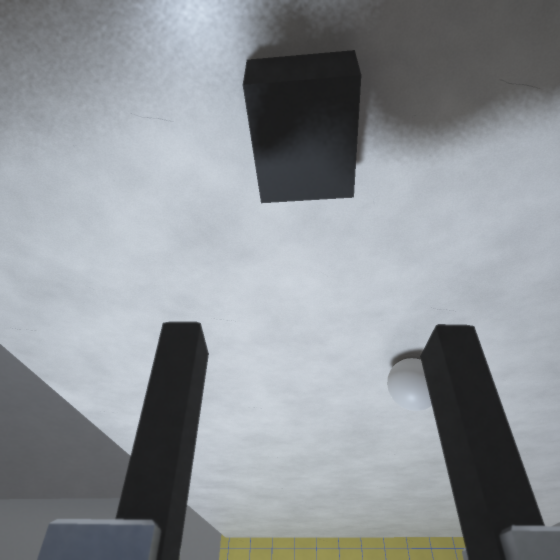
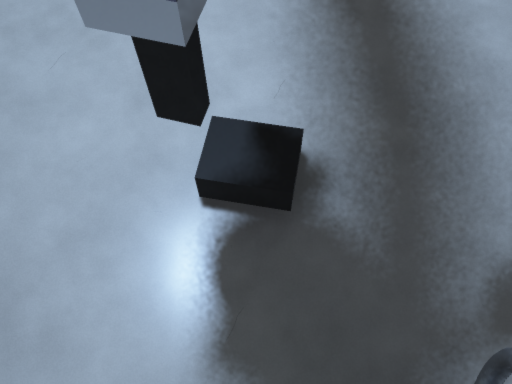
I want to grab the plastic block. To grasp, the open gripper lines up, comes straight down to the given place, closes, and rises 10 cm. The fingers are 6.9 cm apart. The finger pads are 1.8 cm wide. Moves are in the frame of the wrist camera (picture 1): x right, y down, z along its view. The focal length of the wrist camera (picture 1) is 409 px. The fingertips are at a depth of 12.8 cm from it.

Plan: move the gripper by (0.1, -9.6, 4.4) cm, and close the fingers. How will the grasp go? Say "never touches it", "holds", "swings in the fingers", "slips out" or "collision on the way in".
holds

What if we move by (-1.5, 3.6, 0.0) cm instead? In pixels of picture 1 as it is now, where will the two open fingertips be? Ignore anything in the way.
(156, 450) and (377, 453)

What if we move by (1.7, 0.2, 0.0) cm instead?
(260, 342) and (481, 344)
